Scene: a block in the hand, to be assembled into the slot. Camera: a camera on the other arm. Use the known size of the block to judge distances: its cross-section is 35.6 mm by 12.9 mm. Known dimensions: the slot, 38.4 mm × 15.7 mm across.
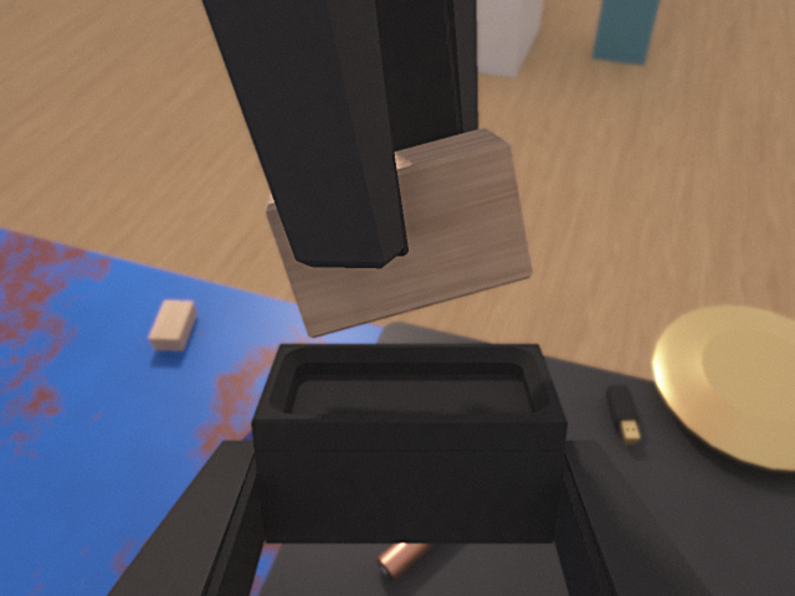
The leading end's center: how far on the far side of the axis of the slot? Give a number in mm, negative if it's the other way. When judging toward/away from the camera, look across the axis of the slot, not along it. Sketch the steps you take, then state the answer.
Leading end at (416, 293), slot at (409, 377)
Gap along the axis ≈ 11.9 mm
Pushed straight in, it lands at (416, 358)
Its miss has a component of 19.3 px further from the camera
Scale that way ≈ 3.2 px/mm
Offset = 19.3 / 3.2 = 6.0 mm
Answer: 6.0
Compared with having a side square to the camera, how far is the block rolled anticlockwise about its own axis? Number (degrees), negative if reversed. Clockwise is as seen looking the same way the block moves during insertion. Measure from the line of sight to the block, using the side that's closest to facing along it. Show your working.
Across its leading end, its midline runs from (313, 322) to (518, 265)
Square to the camera, that would run from (313, 320) to (519, 267)
So it's rolled about 2° anticlockwise
Answer: 2
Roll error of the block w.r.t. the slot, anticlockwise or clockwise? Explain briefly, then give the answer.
Across its leading end, its midline runs from (313, 322) to (518, 265)
Matched to the slot, that would run from (314, 316) to (521, 270)
So it's rolled about 8° anticlockwise
Answer: Anticlockwise
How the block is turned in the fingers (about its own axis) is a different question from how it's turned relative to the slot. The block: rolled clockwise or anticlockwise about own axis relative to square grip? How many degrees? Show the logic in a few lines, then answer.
Across its leading end, its midline runs from (313, 322) to (518, 265)
Square in the fingers, that would run from (327, 296) to (519, 290)
So it's rolled about 32° anticlockwise
Answer: Anticlockwise, 32 deg
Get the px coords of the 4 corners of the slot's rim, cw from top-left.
(296, 352), (522, 352), (538, 405), (280, 405)
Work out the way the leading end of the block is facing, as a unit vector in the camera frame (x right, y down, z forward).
[0.23, 0.88, 0.40]
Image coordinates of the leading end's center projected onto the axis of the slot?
(409, 310)
